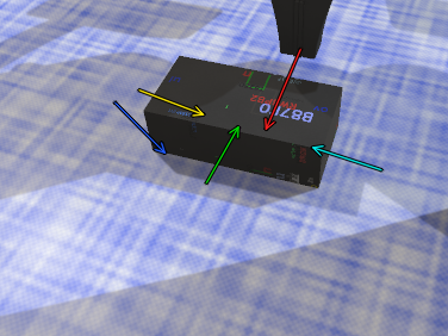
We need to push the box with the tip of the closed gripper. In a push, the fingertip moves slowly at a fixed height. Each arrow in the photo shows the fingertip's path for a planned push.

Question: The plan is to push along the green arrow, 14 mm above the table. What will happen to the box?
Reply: It slides along with almost no turn.
